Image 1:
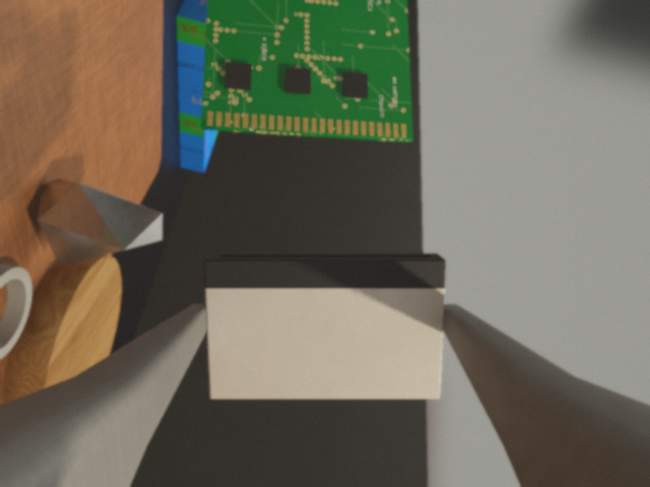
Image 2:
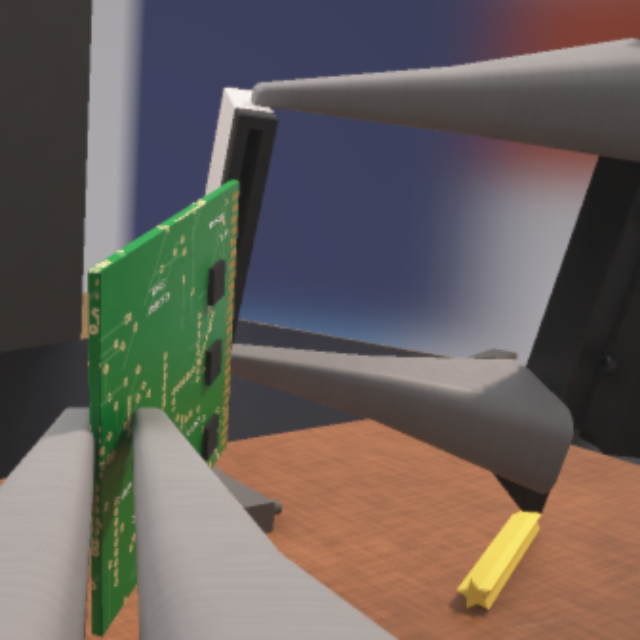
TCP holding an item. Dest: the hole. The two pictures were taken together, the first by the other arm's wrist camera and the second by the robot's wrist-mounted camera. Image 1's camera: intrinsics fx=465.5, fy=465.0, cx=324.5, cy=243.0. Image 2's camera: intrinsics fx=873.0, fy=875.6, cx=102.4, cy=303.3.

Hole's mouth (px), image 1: (325,256)
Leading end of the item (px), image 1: (309,135)
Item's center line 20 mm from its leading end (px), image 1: (310,59)
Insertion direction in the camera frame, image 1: [0.00, 0.99, 0.17]
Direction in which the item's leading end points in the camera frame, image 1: [0.00, 0.98, -0.20]
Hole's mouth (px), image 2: (232,251)
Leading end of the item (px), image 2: (228,319)
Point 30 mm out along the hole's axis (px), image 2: (246,305)
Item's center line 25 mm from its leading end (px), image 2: (183,369)
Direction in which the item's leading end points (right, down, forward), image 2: [0.41, -0.30, 0.86]
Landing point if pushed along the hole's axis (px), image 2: (217,266)
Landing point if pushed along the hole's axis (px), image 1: (310,254)

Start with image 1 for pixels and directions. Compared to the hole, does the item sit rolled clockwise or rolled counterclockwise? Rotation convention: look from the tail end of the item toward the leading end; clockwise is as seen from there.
Counterclockwise

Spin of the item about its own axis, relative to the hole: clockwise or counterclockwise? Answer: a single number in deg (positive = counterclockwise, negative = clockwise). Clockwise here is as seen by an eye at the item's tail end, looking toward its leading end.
8

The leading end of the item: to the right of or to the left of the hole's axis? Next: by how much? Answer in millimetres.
Left, 4 mm

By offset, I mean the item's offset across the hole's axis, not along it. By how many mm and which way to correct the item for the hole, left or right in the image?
4 mm right

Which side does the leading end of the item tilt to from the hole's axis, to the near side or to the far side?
Near side

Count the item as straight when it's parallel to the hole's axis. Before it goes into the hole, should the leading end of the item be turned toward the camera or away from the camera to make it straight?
away

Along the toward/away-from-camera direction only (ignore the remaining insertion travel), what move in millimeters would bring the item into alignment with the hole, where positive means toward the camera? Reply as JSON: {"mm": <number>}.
{"mm": 3}

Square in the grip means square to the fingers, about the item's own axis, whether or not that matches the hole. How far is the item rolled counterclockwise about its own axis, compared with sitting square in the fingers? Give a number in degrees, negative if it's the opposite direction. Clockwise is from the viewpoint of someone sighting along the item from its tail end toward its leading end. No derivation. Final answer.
0

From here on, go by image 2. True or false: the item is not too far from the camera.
False
